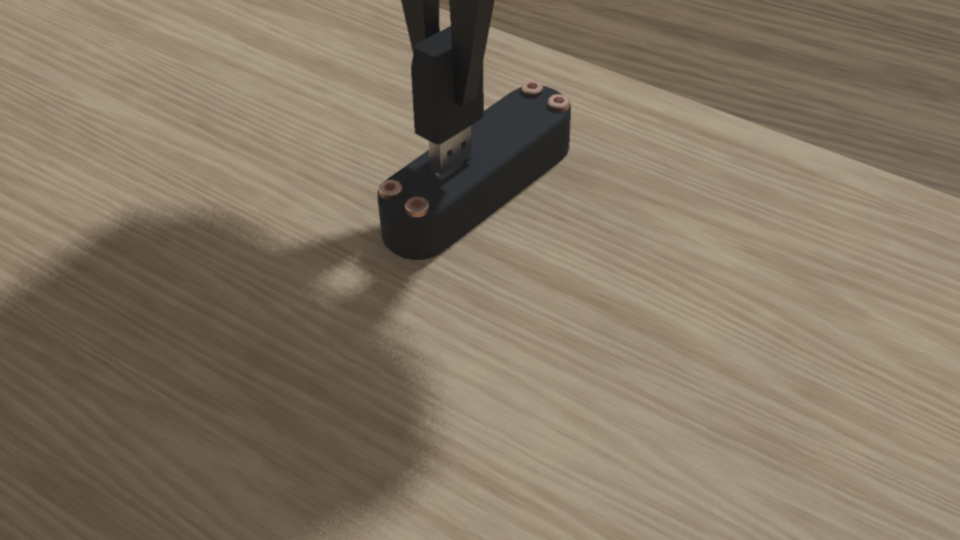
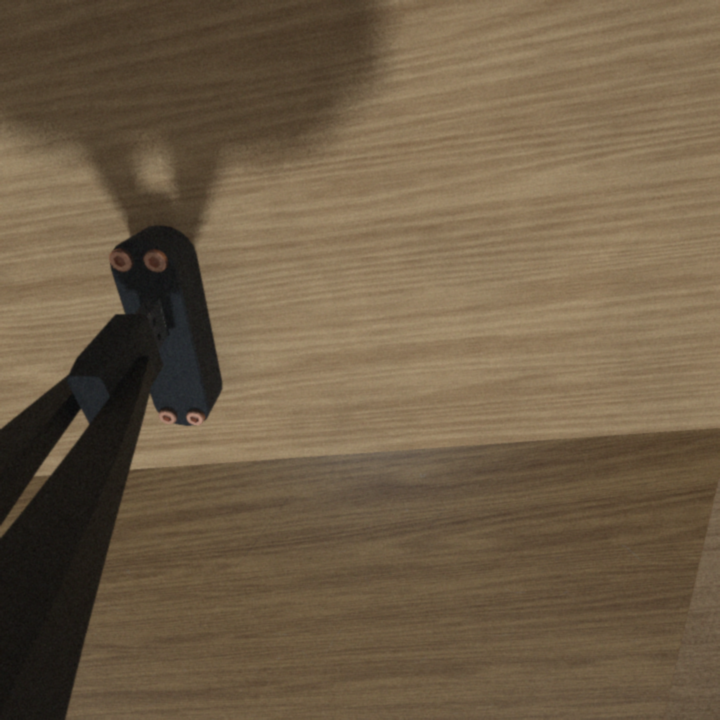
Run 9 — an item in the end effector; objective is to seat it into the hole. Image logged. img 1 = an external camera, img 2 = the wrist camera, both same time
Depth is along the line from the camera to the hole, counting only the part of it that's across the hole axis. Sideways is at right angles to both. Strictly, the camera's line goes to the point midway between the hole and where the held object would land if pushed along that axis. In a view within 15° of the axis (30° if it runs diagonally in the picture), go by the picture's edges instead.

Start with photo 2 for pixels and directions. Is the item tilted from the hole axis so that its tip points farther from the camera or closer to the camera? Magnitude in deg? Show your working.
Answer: Tip at (156, 318)
30 mm back along its center line: (110, 382)
If it were straight, that would be at (100, 375)
The difference has a component of 0.5 px farther from the camera
At about 2.98 px/mm, that's 0.5 / 2.98 = 0.2 mm
Its back end leans asin(0.2 / 30) = 0° that way
Final answer: 0°

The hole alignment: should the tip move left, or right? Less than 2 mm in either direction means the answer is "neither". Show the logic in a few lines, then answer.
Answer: Tip at (156, 318), hole at (157, 317)
Gap along the axis ≈ 0.7 mm
Pushed straight in, it lands at (157, 317)
Its miss has a component of 0.1 px right
Scale that way ≈ 3.52 px/mm
Offset = 0.1 / 3.52 = 0.0 mm
Final answer: neither

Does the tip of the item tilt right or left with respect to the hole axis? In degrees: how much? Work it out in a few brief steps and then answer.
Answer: Tip at (156, 318)
30 mm back along its center line: (110, 382)
If it were straight, that would be at (100, 375)
The difference has a component of 12.3 px right
At about 4.39 px/mm, that's 12.3 / 4.39 = 2.8 mm
Its back end leans asin(2.8 / 30) = 5° that way, so its tip points left
Final answer: 5° left
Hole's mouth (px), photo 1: (451, 164)
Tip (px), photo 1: (450, 162)
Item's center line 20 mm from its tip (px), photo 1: (448, 99)
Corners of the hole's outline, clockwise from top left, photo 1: (428, 172), (460, 149), (473, 157), (441, 180)
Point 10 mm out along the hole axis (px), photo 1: (449, 136)
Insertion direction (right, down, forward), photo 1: [0.02, 0.70, 0.72]
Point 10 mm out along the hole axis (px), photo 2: (141, 333)
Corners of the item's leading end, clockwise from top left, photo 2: (143, 301), (158, 301), (169, 335), (154, 335)
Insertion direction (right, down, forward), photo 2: [0.06, -0.53, 0.85]
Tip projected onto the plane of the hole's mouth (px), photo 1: (451, 164)

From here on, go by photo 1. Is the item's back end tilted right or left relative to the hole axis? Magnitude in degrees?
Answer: 1° right
